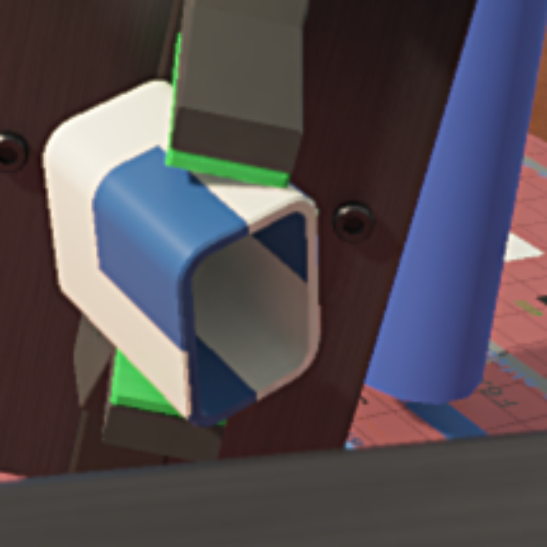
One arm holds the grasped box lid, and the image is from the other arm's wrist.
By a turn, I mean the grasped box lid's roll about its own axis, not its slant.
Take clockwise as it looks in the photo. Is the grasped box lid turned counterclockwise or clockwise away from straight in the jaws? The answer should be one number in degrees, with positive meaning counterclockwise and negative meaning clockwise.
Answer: 18

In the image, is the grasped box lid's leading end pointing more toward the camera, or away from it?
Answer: Toward
